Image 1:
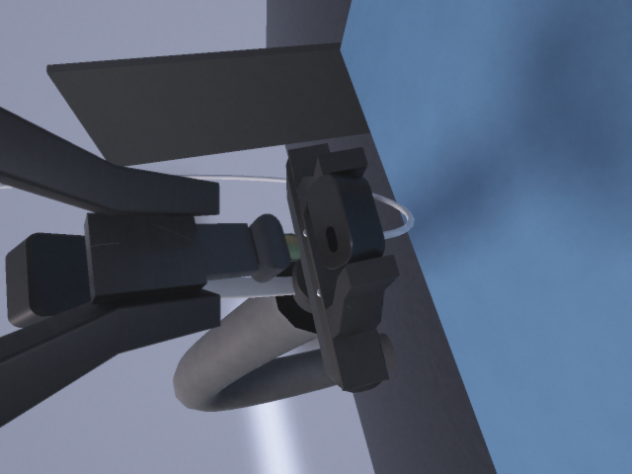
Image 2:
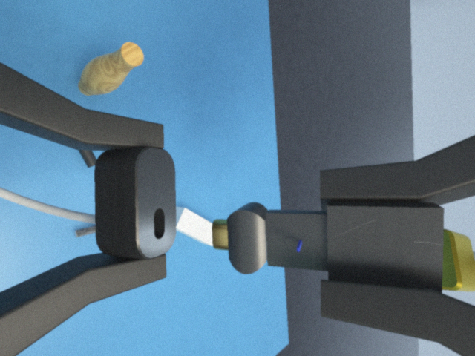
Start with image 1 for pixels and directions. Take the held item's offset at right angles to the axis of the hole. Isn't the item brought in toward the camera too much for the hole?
Yes
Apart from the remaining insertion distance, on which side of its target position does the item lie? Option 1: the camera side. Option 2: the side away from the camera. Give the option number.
1
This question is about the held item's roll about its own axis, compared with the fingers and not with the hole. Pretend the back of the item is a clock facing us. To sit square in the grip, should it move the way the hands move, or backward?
It should move the way the hands move, 26°.
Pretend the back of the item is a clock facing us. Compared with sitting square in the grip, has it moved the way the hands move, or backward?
It has moved backward, 26°.
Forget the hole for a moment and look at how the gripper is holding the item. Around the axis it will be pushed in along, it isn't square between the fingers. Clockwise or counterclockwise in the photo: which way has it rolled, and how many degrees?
counterclockwise, 26 degrees
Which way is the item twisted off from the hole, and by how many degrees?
Counterclockwise, 5°
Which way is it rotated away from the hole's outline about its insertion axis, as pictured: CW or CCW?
CCW
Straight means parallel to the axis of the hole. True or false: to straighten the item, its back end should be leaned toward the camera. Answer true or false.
false
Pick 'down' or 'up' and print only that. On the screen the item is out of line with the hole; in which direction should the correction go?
up
